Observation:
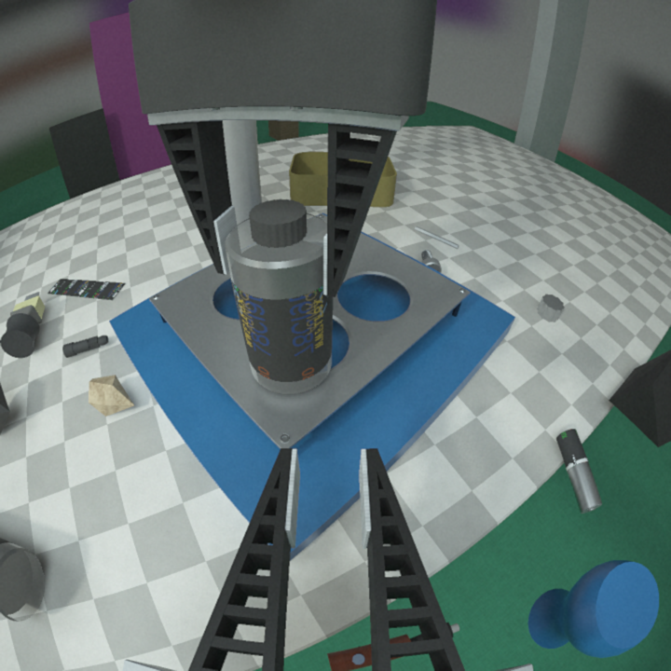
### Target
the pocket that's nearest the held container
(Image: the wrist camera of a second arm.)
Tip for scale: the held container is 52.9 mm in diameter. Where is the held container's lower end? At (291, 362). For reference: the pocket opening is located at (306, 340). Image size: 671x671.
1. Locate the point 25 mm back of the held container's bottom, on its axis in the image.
(288, 336)
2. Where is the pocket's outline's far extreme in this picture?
(304, 311)
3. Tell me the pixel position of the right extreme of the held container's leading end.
(328, 359)
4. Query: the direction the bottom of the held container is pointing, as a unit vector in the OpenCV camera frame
[-0.02, 0.69, 0.72]
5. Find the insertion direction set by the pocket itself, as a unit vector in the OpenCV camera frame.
[-0.02, 0.69, 0.72]
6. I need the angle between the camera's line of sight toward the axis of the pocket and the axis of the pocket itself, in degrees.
43
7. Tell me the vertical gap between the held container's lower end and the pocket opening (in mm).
0.4
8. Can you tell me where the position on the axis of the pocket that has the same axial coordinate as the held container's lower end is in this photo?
(306, 339)
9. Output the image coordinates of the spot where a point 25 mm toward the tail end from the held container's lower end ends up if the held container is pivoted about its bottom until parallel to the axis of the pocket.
(288, 336)
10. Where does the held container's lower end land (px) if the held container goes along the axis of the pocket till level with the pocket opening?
(291, 363)
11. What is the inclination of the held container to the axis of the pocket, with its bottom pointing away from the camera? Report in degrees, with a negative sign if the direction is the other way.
0
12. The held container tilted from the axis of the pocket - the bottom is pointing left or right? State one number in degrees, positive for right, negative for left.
0
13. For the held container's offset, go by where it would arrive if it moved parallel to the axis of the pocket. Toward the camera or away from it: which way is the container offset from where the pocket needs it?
Toward
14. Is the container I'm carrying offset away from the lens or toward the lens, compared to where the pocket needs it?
It's offset toward the lens.
